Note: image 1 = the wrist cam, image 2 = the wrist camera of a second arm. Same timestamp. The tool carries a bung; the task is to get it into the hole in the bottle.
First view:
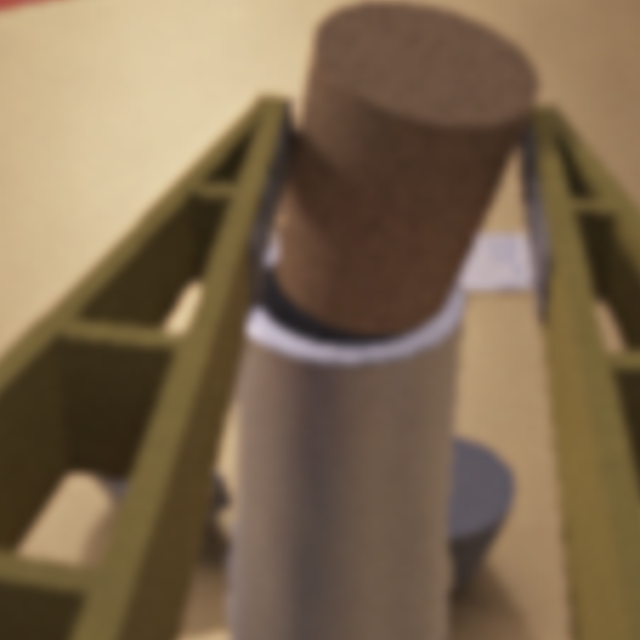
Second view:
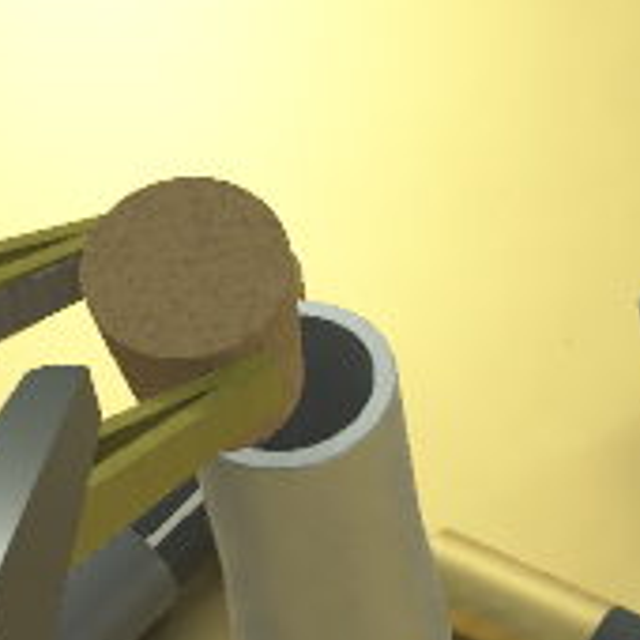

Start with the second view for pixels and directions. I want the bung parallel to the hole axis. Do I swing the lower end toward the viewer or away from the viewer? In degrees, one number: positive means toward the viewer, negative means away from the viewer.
13
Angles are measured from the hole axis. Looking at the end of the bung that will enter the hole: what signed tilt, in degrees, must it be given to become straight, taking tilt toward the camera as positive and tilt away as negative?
13°
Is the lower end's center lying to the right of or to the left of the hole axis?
Left
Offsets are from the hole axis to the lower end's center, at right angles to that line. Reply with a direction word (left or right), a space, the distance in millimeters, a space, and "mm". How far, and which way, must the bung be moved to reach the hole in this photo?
right 9.1 mm
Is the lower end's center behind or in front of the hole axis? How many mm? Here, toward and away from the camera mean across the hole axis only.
In front, 5.7 mm
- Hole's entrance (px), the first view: (349, 291)
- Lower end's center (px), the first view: (363, 273)
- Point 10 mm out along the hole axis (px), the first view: (351, 232)
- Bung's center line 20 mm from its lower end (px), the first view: (400, 150)
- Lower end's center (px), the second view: (220, 379)
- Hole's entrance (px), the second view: (287, 381)
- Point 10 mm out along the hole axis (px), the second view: (277, 338)
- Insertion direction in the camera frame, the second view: [-0.01, 0.64, 0.77]
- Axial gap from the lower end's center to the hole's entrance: 10.6 mm
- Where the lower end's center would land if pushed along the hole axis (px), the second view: (232, 425)
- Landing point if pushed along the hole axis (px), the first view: (360, 337)
